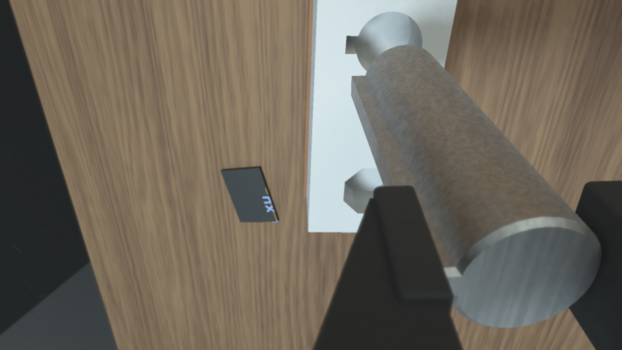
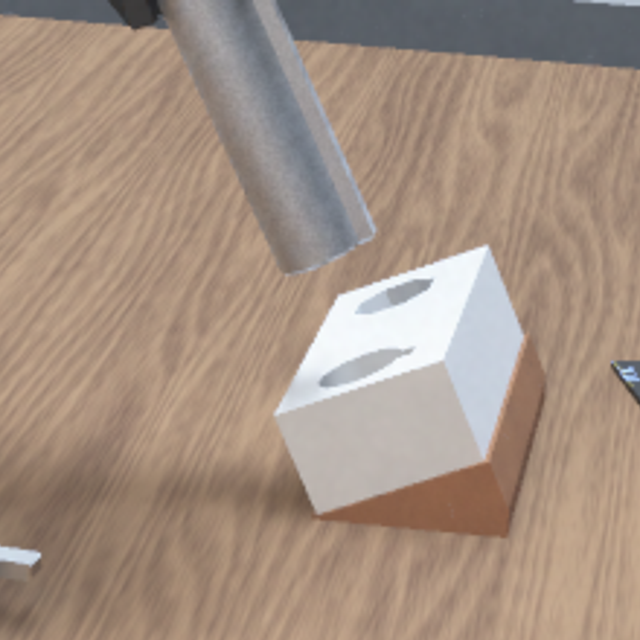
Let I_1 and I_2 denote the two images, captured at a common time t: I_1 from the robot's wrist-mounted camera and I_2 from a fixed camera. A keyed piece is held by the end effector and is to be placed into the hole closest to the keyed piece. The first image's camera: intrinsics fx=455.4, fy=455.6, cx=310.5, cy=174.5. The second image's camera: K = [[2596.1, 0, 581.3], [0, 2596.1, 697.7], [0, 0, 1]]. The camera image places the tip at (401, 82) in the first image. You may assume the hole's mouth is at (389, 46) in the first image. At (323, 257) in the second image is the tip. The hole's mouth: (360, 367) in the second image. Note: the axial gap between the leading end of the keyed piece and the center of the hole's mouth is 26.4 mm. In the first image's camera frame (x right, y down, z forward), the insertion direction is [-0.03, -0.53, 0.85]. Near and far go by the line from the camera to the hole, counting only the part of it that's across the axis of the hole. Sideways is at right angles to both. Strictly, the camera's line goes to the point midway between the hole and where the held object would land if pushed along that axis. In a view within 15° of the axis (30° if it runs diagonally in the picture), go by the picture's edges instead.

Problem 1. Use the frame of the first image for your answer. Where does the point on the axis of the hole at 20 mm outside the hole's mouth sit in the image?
(402, 66)

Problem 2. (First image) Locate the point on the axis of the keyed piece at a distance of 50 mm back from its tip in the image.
(469, 190)

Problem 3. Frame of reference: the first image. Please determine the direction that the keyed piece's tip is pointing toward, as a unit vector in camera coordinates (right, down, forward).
[-0.07, -0.54, 0.84]

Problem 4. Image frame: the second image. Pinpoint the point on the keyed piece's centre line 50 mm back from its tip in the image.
(229, 49)

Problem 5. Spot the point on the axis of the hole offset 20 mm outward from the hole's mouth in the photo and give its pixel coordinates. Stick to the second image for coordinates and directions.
(326, 287)

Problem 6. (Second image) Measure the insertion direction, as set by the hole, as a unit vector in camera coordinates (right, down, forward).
[0.34, 0.85, 0.39]

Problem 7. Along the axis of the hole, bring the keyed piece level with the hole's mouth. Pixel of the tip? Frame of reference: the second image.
(367, 362)

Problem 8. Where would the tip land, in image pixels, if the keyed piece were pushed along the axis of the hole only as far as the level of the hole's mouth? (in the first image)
(384, 52)

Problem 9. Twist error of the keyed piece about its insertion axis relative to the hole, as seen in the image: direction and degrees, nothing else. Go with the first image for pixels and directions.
counterclockwise 3.3°

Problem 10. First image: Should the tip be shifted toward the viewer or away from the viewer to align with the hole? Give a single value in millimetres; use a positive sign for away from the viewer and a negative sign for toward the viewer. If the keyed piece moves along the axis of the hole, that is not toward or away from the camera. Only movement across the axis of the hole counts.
-0.7

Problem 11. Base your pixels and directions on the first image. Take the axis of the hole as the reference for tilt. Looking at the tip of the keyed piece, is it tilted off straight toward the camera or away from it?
Toward

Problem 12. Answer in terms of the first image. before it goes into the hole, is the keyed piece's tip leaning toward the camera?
yes

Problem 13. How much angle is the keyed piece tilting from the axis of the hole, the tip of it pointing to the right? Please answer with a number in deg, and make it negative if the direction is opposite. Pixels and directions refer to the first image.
-1.0

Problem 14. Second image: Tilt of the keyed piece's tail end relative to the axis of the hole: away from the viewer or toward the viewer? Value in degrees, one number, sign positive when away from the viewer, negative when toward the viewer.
+1.4

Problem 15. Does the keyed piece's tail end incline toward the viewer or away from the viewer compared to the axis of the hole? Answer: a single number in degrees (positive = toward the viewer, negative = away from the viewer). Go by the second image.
-1.4

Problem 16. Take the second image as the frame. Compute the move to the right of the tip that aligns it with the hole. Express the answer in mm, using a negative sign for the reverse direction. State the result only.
-1.9

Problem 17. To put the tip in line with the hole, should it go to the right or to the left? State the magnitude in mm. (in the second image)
Left, 1.9 mm
